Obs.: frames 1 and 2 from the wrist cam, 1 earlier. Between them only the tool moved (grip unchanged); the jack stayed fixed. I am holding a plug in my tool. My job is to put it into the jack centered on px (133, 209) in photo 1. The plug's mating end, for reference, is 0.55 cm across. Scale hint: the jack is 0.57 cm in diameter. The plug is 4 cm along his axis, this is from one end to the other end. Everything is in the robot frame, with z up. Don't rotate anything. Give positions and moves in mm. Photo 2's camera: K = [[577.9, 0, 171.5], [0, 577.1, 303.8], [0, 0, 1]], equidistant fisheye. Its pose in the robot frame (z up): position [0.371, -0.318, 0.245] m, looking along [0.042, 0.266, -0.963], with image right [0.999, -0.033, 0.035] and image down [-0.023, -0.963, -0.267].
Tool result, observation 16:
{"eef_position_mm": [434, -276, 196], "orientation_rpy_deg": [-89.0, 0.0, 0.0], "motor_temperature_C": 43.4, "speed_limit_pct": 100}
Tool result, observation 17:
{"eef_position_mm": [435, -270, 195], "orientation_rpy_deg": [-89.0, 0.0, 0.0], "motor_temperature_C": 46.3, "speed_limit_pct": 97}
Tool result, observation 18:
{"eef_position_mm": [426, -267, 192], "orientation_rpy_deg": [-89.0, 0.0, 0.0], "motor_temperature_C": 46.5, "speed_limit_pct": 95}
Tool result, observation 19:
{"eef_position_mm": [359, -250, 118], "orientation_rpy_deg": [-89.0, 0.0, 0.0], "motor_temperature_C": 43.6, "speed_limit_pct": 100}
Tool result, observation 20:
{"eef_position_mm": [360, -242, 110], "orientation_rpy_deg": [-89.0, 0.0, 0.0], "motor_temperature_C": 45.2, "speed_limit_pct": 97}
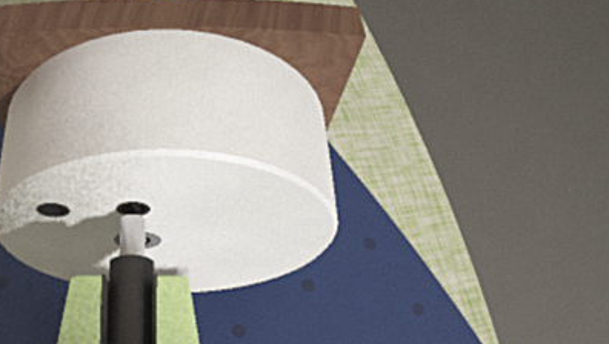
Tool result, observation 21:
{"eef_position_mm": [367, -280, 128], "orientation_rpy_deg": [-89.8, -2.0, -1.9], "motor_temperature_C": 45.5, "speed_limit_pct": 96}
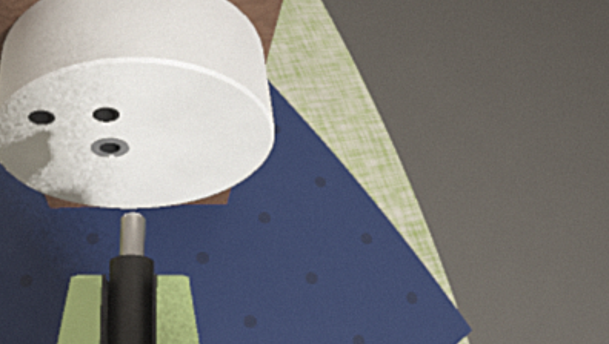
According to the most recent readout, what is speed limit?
96%
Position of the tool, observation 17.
[435, -270, 195]
